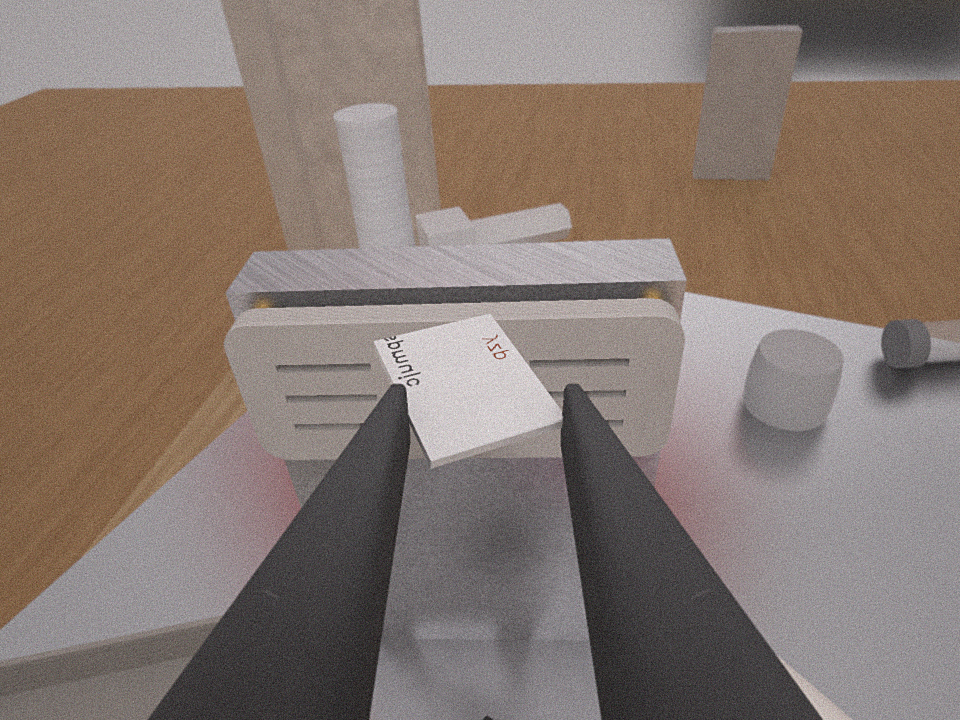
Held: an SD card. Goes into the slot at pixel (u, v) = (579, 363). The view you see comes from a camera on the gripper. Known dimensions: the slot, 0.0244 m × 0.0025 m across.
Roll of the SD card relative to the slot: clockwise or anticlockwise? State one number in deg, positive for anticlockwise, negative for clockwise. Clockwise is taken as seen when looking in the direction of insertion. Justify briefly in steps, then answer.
Across its leading end, its midline runs from (373,344) to (489,317)
Matched to the slot, that would run from (374,348) to (489,313)
So it's rolled about 4° clockwise
So: -4
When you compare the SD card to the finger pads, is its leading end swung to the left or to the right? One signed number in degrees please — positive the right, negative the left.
-23
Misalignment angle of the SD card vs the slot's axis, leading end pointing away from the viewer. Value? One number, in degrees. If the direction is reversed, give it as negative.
-4
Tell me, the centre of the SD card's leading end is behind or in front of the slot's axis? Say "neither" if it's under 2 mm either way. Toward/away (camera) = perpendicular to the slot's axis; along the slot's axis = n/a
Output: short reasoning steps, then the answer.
Leading end at (433,330), slot at (579,363)
Gap along the axis ≈ 23.0 mm
Pushed straight in, it lands at (444,271)
Its miss has a component of 90.5 px toward the viewer
Scale that way ≈ 3.54 px/mm
Offset = 90.5 / 3.54 = 25.6 mm
So: In front
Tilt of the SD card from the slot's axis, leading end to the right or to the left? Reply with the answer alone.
Left
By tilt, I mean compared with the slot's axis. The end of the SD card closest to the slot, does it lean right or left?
It leans left.
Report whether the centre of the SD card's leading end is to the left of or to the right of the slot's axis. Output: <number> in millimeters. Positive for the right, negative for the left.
-31.7
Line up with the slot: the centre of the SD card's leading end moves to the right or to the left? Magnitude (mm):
Right, 31.7 mm
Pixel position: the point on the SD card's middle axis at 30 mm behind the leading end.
(496,434)
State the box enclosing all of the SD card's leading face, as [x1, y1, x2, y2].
[373, 313, 489, 349]
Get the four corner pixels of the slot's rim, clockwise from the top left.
(529,360), (629,358), (628,366), (529,368)
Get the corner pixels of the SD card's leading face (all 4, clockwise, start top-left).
(373,340), (489,313), (489,321), (374,349)
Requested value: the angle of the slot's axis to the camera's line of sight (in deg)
38 degrees
